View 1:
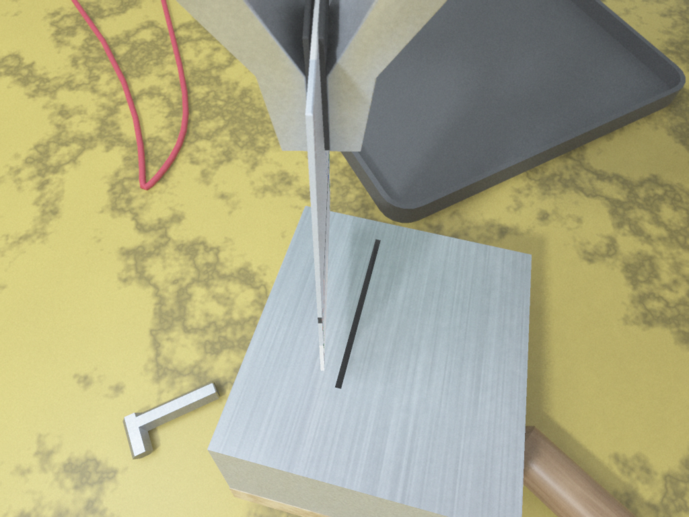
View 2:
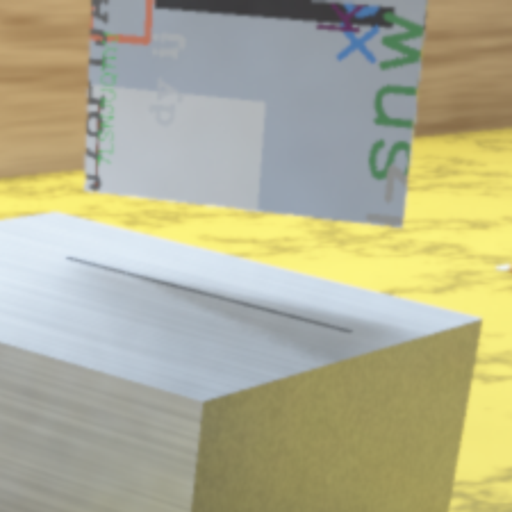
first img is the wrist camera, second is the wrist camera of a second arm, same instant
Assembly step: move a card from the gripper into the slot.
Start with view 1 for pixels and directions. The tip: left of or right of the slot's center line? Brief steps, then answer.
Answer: Tip at [325, 282], slot at [360, 306]
Gap along the axis ≈ 11.6 mm
Pushed straight in, it lands at [325, 303]
Its miss has a component of 34.8 px left
Scale that way ≈ 3.22 px/mm
Offset = 34.8 / 3.22 = 10.8 mm
Final answer: Left
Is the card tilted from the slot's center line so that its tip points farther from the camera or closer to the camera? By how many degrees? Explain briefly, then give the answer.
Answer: If it were straight, the card would be seen about 34° from end-on
It's seen about 31° from end-on
Its tail end leans 34 - 31 = 3° closer to the camera, so its tip points farther from the camera
Final answer: 3 degrees farther
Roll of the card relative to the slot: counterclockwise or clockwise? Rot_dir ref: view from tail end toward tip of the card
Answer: Counterclockwise
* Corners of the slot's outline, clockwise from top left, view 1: [375, 240], [380, 241], [341, 387], [335, 385]
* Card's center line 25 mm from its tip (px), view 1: [324, 231]
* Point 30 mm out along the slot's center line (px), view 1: [367, 247]
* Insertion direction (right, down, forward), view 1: [-0.04, 0.59, 0.80]
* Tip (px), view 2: [239, 209]
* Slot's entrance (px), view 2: [203, 293]
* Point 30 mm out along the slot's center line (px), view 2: [224, 91]
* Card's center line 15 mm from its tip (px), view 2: [246, 108]
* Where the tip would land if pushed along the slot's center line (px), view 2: [231, 282]
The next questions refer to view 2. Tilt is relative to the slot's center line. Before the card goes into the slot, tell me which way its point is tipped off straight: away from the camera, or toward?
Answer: Toward
